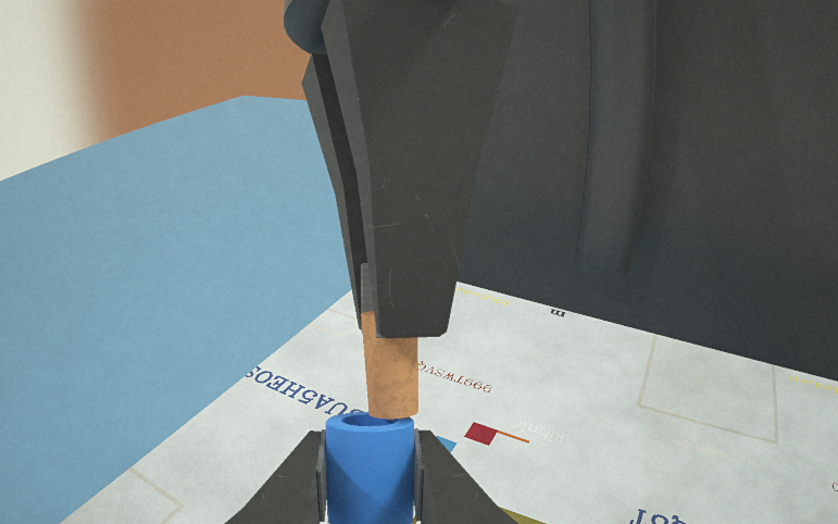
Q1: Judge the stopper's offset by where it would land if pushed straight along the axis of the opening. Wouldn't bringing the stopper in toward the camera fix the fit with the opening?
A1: Yes
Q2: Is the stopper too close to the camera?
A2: No.
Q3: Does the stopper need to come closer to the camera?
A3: Yes.
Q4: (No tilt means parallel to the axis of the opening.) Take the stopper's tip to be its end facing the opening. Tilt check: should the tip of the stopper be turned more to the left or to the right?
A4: left
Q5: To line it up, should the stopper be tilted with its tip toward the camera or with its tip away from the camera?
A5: Tilt it 3° with its tip toward the camera.
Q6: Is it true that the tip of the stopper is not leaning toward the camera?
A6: Yes
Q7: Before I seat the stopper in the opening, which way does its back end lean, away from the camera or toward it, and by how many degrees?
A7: Toward the camera, by 3 degrees.
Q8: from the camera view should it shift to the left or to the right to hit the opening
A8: to the left
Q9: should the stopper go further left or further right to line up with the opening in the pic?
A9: further left
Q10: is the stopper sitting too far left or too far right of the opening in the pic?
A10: too far right
